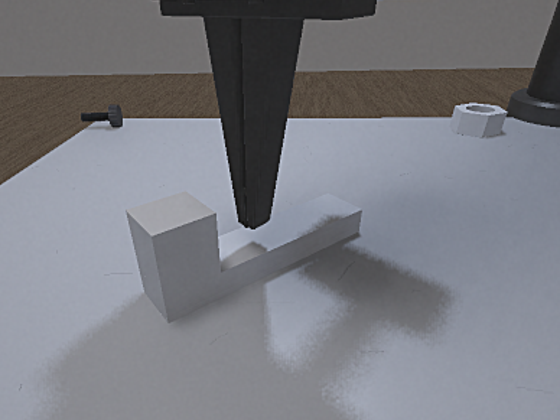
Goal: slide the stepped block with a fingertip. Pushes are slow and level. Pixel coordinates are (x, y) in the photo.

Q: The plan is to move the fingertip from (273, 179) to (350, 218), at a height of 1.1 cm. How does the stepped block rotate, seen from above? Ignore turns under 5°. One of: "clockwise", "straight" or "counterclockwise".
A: clockwise
